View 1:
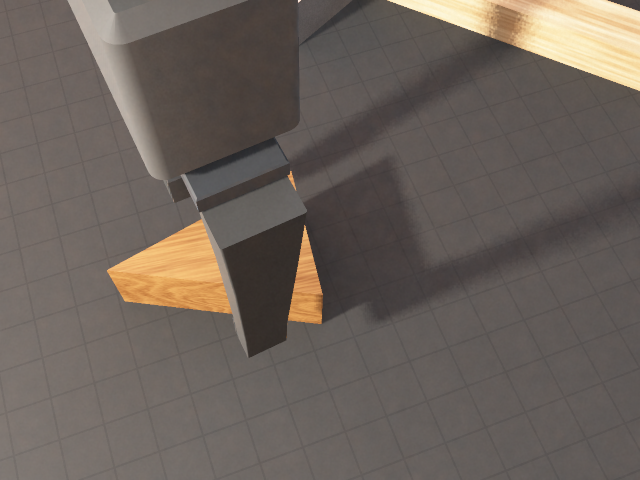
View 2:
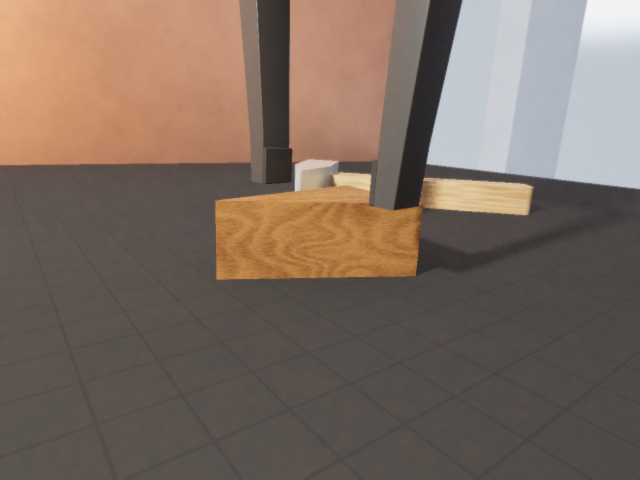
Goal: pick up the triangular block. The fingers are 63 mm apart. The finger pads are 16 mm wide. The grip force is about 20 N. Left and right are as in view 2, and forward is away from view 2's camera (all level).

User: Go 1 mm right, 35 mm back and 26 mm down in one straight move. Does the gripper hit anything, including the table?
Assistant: Yes
